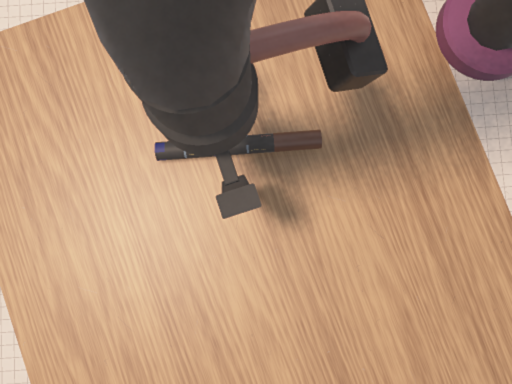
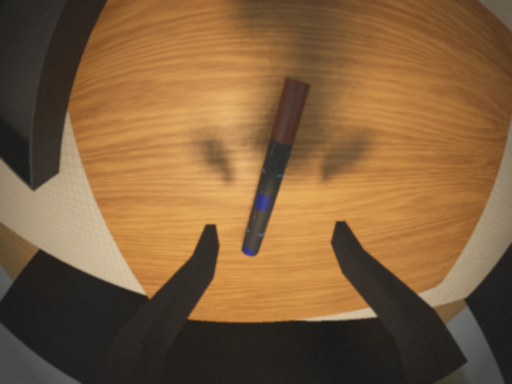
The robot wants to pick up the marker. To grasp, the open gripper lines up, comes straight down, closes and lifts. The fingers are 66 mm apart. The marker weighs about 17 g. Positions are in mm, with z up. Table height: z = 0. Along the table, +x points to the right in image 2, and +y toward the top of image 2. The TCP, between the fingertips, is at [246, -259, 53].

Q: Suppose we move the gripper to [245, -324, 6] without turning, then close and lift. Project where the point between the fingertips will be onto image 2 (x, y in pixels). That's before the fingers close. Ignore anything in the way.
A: [267, 254]

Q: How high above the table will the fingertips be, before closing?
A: 6 mm

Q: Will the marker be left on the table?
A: Yes

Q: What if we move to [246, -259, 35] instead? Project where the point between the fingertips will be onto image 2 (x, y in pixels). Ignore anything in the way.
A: [274, 216]

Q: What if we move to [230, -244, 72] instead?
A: [245, 238]

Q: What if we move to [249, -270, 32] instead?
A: [277, 227]

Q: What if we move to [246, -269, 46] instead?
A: [275, 240]
